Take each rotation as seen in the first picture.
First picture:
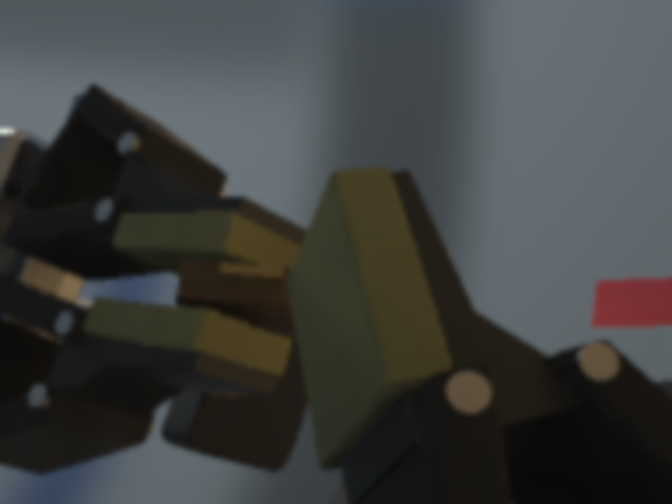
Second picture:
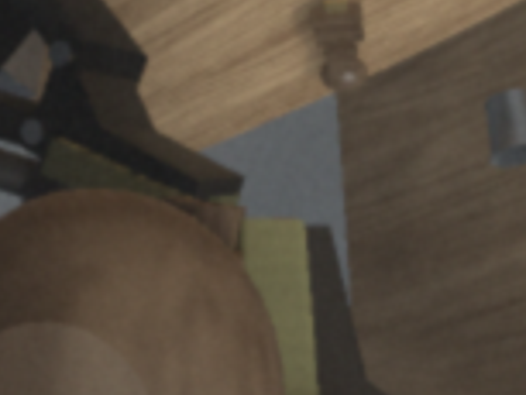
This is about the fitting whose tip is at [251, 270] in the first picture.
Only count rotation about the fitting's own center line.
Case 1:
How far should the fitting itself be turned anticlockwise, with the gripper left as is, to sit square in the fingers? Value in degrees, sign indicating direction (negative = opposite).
-7
